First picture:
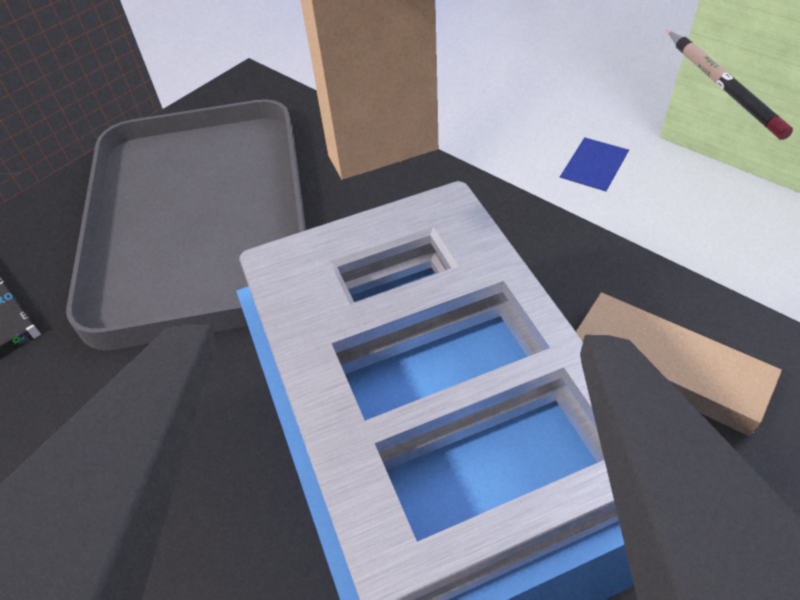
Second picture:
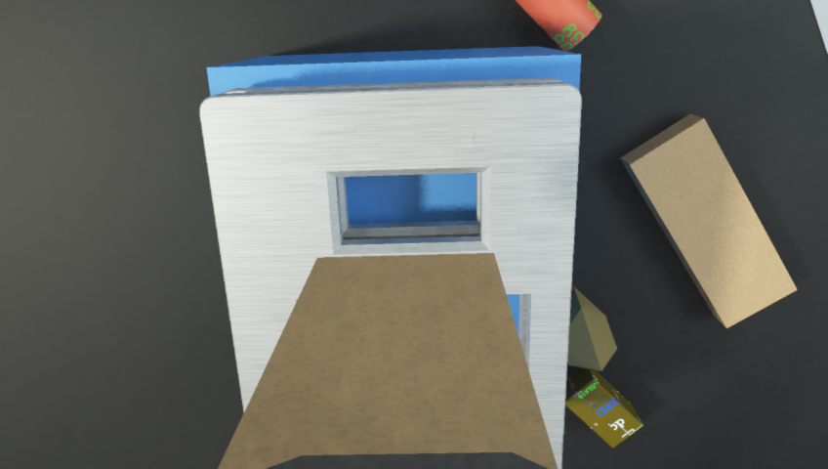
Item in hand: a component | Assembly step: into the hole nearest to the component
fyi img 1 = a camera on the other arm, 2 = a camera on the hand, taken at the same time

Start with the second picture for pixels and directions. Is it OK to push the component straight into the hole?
Yes. It's lined up and straight, so guide it straight in.
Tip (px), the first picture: [383, 152]
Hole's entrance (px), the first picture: [393, 263]
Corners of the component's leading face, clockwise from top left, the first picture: [328, 156], [422, 127], [438, 149], [342, 180]
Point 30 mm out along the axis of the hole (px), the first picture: [387, 204]
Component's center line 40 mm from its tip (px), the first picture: [371, 33]
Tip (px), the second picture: [406, 286]
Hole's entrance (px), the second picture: [409, 211]
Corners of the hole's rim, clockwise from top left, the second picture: [334, 178], [482, 174], [482, 243], [339, 247]
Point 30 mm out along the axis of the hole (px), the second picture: [406, 251]
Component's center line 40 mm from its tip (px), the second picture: [396, 417]
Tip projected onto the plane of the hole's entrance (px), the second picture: [412, 208]
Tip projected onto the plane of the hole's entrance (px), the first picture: [394, 261]
